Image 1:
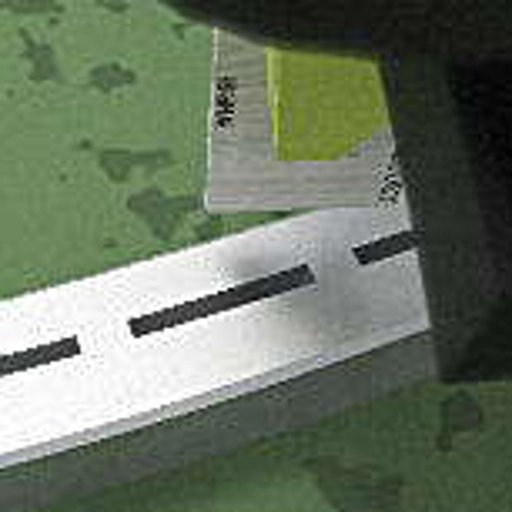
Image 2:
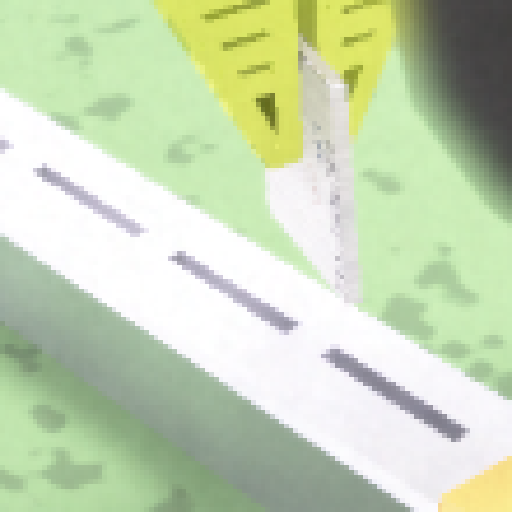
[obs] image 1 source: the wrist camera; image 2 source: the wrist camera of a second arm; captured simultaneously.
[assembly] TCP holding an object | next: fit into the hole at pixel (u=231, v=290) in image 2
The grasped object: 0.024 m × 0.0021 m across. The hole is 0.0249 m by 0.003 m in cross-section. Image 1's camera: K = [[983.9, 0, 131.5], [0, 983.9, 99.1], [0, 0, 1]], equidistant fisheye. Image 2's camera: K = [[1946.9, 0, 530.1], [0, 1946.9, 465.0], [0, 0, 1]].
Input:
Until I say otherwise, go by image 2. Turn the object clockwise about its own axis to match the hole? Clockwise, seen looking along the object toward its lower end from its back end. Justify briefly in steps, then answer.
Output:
Across its lower end, its midline runs from (307, 258) to (322, 253)
Matched to the hole, that would run from (308, 259) to (320, 252)
So it's rolled about 18° clockwise
=> no
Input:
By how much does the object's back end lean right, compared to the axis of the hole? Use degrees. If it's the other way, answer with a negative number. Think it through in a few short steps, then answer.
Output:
Lower end at (314, 256)
20 mm back along its center line: (302, 124)
If it were straight, that would be at (302, 124)
The difference has a component of 0.0 px left
At about 8.14 px/mm, that's 0.0 / 8.14 = 0.0 mm
Its back end leans asin(0.0 / 20) = 0° that way
=> 0
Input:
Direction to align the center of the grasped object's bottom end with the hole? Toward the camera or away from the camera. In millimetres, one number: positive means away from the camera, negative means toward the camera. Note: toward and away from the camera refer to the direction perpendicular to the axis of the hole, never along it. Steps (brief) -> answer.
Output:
Image 2: lower end at (314, 256), hole at (231, 290)
Image 1: lower end at (300, 203), hole at (223, 301)
Let g be the gap along the axis, d the offset away from image 2's camera, and s the offset to the right in image 2
s ≈ 11.4 mm
In image 2 it looks 3.3 mm out along the axis: 0.8 g + 0.6 d - 0.02 s = 3.3
In image 1 it looks 8.3 mm across the axis (right is positive): -0.98 d + 0.19 s = 8.3
Solving: g = 9.1 mm, d = -6.3 mm
=> 6.3
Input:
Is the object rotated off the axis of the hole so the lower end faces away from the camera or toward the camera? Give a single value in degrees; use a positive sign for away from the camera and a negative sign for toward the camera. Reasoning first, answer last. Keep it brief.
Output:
If it were straight, the object would be seen about 54° from end-on
It's seen about 54° from end-on
Its back end leans 54 - 54 = 0°
=> 0
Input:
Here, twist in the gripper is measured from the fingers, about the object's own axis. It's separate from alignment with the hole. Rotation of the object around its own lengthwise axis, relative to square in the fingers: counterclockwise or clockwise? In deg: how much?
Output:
0°
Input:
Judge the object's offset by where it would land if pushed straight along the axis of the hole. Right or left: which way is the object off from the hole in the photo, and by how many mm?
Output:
Right, 11.4 mm
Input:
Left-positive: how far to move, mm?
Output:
11.4 mm
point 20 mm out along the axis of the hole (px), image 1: (232, 211)
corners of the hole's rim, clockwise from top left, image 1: (125, 319), (307, 263), (316, 281), (133, 339)
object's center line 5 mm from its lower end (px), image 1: (305, 179)
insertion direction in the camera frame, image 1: [0.02, 0.66, 0.75]
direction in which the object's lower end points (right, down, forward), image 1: [0.02, 0.66, 0.75]
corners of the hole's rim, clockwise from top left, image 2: (164, 257), (181, 248), (301, 324), (285, 334)
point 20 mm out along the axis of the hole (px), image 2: (215, 165)
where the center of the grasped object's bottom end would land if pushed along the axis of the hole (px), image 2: (319, 310)
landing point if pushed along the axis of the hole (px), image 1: (292, 242)
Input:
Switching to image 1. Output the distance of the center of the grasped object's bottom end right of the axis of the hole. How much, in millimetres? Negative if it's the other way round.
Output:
7.7
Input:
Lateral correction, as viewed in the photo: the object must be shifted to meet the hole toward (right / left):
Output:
Left
